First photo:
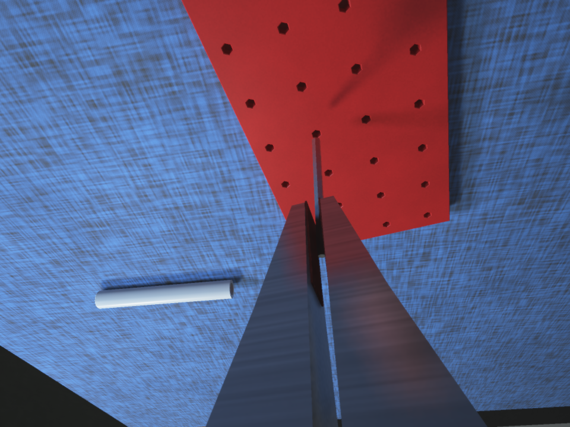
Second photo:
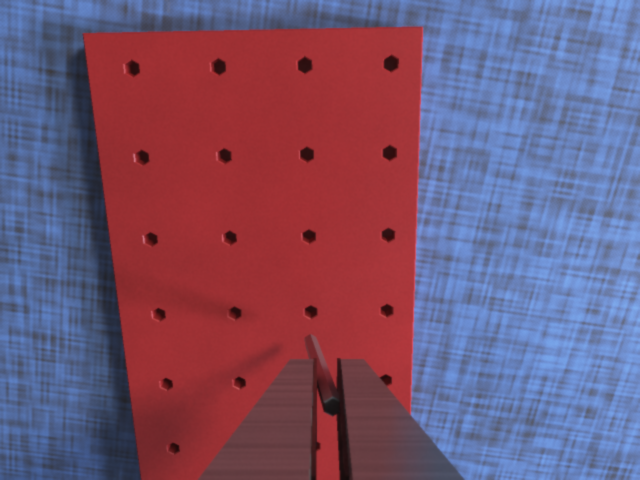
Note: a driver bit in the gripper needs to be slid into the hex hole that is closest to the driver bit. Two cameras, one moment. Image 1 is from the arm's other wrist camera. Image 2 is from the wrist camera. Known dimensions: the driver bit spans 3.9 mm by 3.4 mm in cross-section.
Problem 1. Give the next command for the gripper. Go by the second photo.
Tilt the driver bit's tail end 5° left and 14° away from the camera, pivoting on its tip. Move the driver bit 4.1 mm toward the camera. Then slide it straight in.
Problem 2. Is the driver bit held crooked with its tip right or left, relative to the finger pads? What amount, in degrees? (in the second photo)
5° left
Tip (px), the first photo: (316, 139)
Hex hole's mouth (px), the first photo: (316, 134)
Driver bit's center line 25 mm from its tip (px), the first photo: (318, 184)
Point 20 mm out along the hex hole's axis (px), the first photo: (319, 157)
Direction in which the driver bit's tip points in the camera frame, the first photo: [0.01, -0.85, 0.52]
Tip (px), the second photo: (310, 340)
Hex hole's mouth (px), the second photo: (310, 312)
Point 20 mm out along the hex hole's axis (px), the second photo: (309, 340)
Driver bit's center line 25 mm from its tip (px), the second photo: (317, 362)
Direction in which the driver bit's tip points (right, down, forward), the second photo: [-0.09, -0.03, 1.00]
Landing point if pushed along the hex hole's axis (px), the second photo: (310, 324)
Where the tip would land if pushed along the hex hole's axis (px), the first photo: (314, 127)
